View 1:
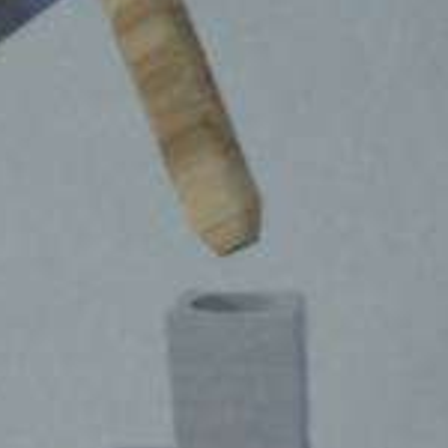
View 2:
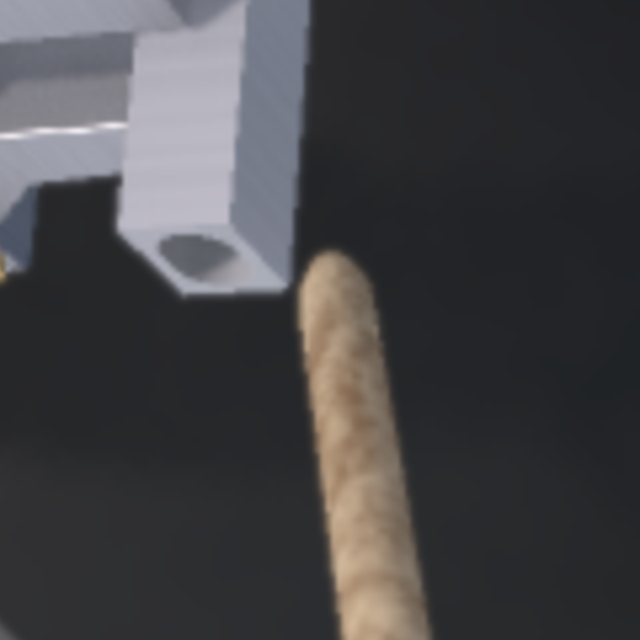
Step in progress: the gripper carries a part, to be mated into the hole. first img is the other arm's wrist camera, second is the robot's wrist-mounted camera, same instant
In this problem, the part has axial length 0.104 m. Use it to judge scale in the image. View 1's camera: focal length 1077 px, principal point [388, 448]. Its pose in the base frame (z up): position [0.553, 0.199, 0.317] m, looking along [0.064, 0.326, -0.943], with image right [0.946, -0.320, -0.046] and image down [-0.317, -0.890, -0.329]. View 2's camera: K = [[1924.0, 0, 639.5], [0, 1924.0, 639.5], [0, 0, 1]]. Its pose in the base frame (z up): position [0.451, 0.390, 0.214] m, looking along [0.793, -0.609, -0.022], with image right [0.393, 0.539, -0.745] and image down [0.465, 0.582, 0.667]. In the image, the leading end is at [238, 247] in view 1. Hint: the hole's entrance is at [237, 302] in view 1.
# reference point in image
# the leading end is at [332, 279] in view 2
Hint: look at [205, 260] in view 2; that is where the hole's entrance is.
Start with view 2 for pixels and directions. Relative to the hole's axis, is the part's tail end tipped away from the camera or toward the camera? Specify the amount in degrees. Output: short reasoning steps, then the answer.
If it were straight, the part would be seen about 67° from end-on
It's seen about 40° from end-on
Its tail end leans 67 - 40 = 27° toward the camera, so its leading end points away from the camera
Final answer: Toward, 27°

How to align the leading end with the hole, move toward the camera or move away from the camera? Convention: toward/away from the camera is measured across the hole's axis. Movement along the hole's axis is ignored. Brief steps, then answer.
View 2: leading end at [332, 279], hole at [205, 260]
View 1: leading end at [238, 247], hole at [237, 302]
Let g be the gap along the axis, d the offset away from view 2's camera, and s the offset to the right in view 2
s ≈ 10.3 mm
In view 2 it looks 0.2 mm out along the axis: 0.92 g + 0.39 d - 0.01 s = 0.2
In view 1 it looks 0.6 mm across the axis (right is positive): 0.83 d + 0.56 s = 0.6
Solving: g = 3.0 mm, d = -6.2 mm
Final answer: Away

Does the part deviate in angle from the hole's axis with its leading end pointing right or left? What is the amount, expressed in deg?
Left, 7°

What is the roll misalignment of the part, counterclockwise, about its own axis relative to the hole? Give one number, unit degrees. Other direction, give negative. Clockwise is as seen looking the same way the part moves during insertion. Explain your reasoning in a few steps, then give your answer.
Across its leading end, its midline runs from [311, 280] to [353, 277]
Matched to the hole, that would run from [312, 285] to [351, 272]
So it's rolled about 18° clockwise
Final answer: -18

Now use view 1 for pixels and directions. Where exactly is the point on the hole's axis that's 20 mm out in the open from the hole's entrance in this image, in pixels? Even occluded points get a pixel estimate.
[225, 103]

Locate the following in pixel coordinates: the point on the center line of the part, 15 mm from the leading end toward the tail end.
[189, 122]

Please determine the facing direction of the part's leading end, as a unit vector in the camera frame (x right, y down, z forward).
[0.36, 0.93, 0.06]

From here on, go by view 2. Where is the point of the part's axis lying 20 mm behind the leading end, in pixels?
[358, 453]

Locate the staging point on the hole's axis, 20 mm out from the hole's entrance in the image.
[186, 488]

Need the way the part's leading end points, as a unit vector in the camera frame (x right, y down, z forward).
[-0.20, -0.77, 0.61]

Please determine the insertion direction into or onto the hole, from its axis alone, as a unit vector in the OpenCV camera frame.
[0.03, -0.97, 0.23]

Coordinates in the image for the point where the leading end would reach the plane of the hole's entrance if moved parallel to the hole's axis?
[334, 243]

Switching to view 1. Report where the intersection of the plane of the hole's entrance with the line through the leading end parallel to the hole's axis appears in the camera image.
[240, 274]

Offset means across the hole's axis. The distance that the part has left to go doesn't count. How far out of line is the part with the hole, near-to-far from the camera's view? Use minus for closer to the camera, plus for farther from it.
+12.1 mm
